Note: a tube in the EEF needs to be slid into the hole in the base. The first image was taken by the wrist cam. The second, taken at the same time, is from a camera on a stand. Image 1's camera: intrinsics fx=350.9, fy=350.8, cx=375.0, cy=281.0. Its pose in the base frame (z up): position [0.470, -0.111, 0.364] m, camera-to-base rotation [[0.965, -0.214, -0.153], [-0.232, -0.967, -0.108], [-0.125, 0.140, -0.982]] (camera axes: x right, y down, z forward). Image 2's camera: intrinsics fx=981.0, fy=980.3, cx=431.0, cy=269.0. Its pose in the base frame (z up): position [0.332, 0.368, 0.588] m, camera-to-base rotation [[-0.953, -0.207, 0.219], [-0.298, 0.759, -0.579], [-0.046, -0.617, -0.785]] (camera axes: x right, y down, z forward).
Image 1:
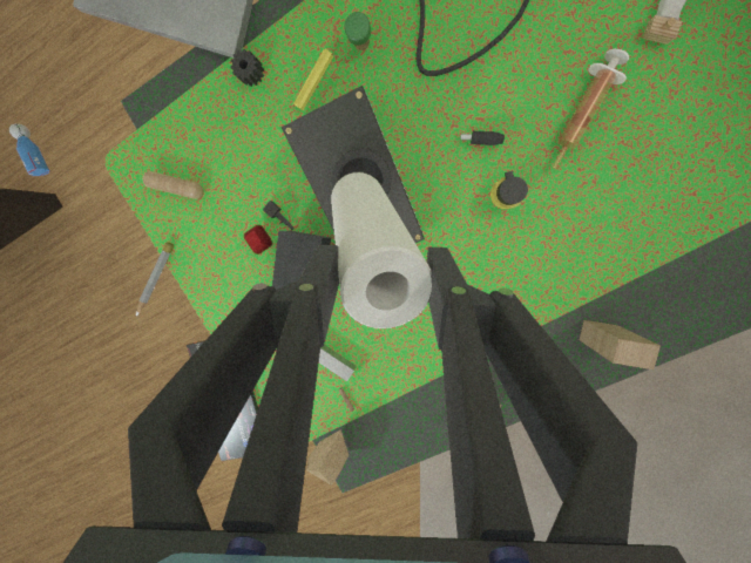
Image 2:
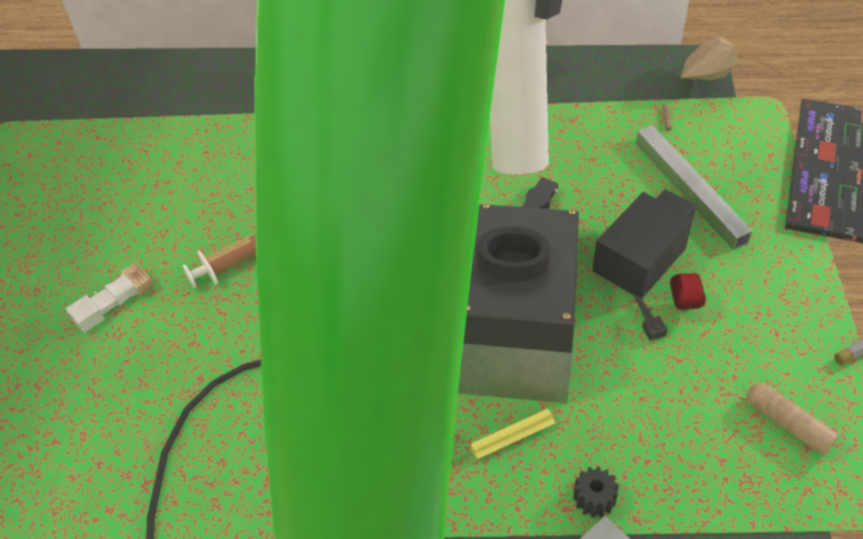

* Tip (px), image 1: (357, 199)
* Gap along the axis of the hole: 62.3 mm
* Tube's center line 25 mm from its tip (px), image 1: (361, 210)
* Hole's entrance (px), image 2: (513, 245)
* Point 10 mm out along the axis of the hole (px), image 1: (360, 182)

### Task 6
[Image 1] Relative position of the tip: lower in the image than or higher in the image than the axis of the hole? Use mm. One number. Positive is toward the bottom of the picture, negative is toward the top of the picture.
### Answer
3.8

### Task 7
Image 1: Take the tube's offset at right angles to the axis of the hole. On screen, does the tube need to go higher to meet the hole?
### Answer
Yes
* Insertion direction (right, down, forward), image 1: [0.00, -0.41, 0.91]
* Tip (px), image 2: (520, 164)
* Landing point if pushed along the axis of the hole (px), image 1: (361, 185)

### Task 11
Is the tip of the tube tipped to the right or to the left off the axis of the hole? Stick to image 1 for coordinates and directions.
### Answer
Left
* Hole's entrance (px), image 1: (361, 181)
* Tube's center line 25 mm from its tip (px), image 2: (519, 128)
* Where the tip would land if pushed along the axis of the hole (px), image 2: (516, 242)

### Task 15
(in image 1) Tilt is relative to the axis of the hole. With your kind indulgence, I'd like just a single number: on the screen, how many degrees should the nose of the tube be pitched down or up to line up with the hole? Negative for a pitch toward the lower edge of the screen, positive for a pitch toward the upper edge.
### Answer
-5°
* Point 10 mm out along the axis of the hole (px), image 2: (514, 233)
